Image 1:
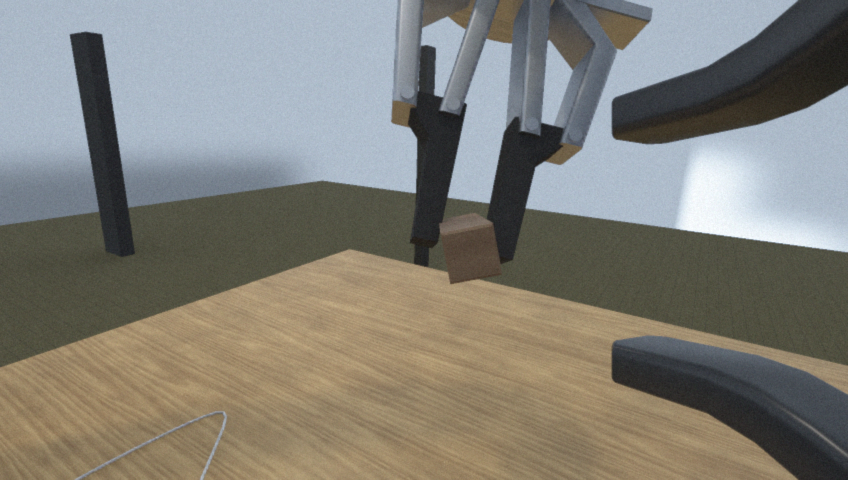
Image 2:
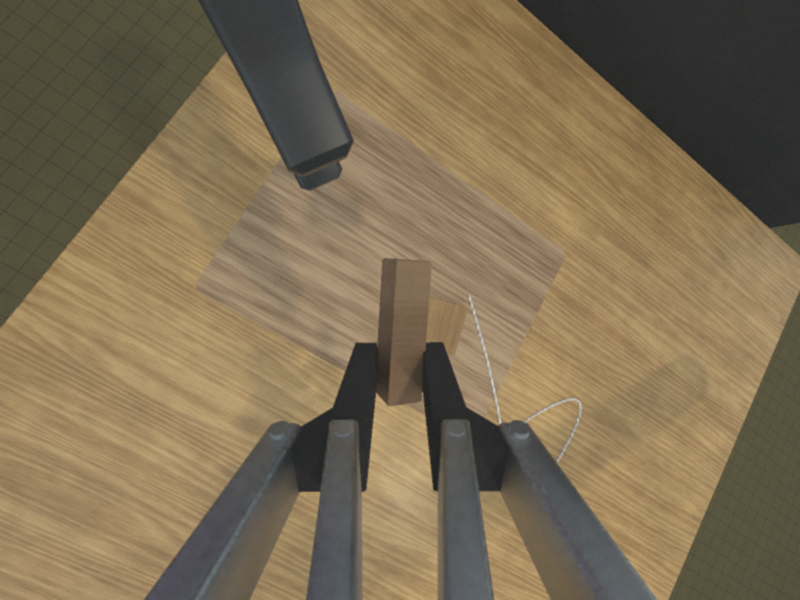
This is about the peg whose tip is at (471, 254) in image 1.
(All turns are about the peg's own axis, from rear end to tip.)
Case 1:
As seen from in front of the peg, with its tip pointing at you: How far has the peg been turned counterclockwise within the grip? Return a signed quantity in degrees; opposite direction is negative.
25
